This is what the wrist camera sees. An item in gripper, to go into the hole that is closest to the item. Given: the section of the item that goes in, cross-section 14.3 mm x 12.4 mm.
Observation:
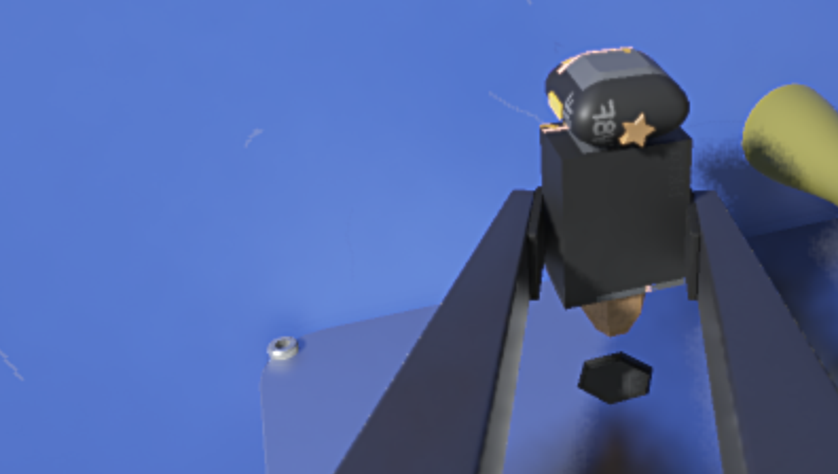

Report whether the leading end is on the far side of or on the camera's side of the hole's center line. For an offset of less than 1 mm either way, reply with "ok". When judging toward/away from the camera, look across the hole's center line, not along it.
far side
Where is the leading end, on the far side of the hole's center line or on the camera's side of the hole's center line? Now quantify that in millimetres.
far side, 2 mm
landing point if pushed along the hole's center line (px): (612, 372)
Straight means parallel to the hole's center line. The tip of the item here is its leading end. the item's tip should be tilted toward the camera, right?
yes
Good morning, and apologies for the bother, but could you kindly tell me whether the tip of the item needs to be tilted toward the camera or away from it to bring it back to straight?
Toward
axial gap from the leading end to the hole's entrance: 12 mm
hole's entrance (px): (615, 377)
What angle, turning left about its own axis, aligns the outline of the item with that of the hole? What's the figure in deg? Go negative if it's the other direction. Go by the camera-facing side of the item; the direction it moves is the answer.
-2
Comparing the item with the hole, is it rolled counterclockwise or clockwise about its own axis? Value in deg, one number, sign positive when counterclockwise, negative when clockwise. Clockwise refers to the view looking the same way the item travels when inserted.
-2
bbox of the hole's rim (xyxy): [581, 354, 649, 400]
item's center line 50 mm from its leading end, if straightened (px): (614, 104)
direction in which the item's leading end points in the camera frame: [-0.02, 0.88, 0.48]
